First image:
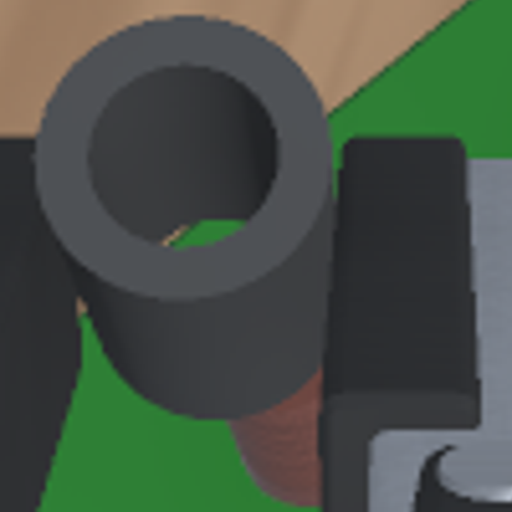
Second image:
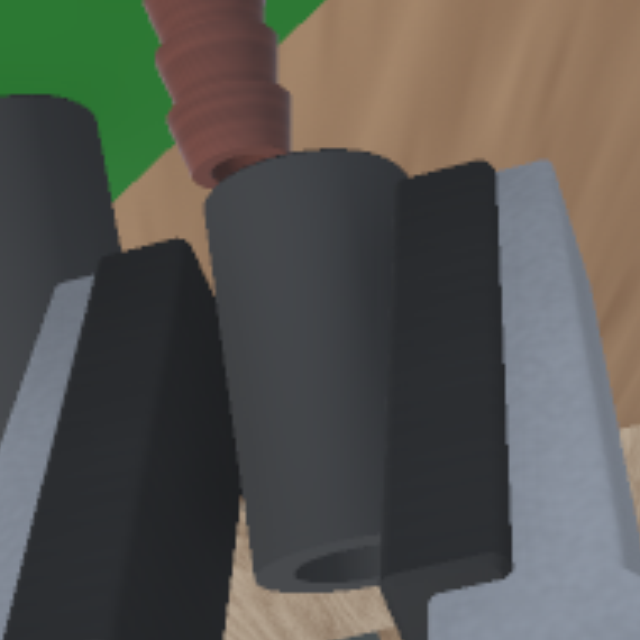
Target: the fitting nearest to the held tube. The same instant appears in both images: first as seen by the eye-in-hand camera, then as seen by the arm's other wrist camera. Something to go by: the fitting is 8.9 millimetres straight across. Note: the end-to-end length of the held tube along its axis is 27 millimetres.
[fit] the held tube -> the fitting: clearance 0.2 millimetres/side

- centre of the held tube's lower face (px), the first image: (218, 297)
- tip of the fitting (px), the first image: (281, 352)
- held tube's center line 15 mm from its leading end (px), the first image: (200, 223)
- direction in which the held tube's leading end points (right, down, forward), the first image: [0.00, 0.33, 0.94]
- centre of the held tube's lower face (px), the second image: (306, 193)
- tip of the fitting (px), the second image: (241, 168)
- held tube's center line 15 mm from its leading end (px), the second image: (338, 395)
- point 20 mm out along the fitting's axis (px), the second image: (299, 442)
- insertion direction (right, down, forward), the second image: [-0.22, -0.93, 0.29]
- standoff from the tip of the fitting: 2.1 mm
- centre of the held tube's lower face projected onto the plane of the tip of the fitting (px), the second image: (300, 166)
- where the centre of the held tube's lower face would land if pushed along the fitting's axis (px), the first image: (222, 308)
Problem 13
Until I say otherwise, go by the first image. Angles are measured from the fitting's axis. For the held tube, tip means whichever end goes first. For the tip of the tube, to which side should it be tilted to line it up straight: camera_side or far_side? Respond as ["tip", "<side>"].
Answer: ["tip", "camera_side"]
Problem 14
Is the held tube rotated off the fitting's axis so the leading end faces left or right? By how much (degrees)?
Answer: 1.7° left
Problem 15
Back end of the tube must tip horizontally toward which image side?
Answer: Left
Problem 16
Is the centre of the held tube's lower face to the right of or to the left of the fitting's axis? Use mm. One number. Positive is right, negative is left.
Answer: -2.4
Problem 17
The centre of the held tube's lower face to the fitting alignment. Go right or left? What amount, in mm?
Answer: 2.4 mm right
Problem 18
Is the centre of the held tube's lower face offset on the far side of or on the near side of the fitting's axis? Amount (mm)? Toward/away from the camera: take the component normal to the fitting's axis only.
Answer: 3.7 mm to the far side
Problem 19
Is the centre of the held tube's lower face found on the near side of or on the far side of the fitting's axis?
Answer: far side
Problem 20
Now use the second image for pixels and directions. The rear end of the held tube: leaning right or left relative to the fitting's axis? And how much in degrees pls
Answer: 3.3° left
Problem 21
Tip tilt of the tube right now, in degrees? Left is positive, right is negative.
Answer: -3.3°
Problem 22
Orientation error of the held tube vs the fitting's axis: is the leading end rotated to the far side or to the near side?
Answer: far side
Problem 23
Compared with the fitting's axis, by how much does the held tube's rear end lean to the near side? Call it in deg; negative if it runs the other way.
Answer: +2.0
